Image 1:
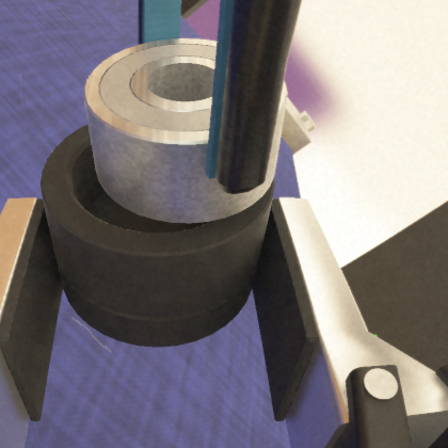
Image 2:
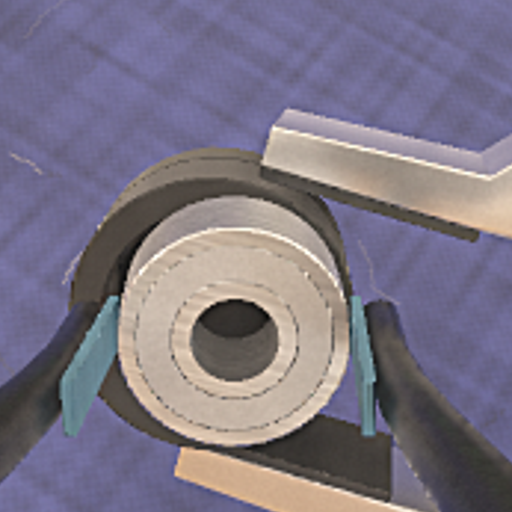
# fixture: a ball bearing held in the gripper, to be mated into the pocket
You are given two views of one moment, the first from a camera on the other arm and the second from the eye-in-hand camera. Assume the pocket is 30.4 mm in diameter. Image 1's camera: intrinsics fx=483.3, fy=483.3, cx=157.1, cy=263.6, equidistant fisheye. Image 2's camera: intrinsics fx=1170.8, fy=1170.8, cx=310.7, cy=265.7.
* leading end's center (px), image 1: [185, 157]
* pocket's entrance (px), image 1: [157, 167]
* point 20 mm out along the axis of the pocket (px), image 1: [157, 62]
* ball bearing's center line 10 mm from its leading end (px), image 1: [185, 107]
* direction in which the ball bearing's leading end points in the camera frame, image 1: [0.04, 0.61, 0.79]
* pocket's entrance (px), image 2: [212, 319]
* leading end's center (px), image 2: [233, 300]
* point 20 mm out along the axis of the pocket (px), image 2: [203, 368]
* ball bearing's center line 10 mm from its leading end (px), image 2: [234, 327]
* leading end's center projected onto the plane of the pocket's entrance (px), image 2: [235, 293]
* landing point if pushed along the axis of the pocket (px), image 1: [184, 174]

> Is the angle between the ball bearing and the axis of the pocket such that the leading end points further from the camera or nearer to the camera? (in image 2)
nearer

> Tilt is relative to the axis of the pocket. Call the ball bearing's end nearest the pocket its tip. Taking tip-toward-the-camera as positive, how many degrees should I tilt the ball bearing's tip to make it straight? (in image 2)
-3 degrees

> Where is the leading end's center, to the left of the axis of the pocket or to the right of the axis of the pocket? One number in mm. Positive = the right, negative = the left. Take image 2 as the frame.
2.6

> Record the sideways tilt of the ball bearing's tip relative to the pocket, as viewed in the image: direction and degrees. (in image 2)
Left, 3°

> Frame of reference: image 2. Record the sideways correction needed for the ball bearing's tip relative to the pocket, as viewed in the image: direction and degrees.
Right, 3°

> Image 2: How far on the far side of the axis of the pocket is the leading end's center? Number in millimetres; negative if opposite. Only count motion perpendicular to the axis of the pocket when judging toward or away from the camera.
-4.3

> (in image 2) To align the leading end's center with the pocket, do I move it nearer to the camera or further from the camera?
further

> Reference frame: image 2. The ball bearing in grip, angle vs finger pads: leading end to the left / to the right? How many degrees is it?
left, 3 deg
